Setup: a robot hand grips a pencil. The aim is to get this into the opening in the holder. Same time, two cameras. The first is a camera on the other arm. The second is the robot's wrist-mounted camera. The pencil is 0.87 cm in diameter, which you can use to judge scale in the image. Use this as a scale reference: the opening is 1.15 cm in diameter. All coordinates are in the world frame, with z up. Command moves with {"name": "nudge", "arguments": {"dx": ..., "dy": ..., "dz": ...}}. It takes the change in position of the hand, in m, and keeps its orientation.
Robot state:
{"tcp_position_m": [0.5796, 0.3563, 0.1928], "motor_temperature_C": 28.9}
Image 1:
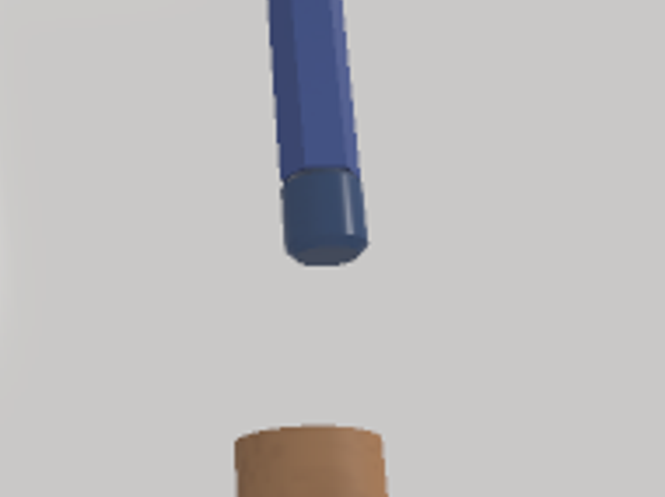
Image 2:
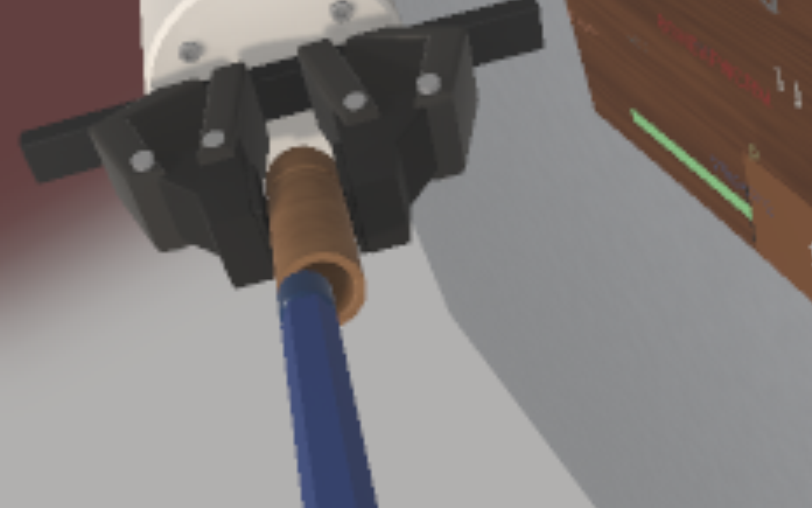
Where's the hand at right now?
[0.5796, 0.3563, 0.1928]
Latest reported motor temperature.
28.9 C
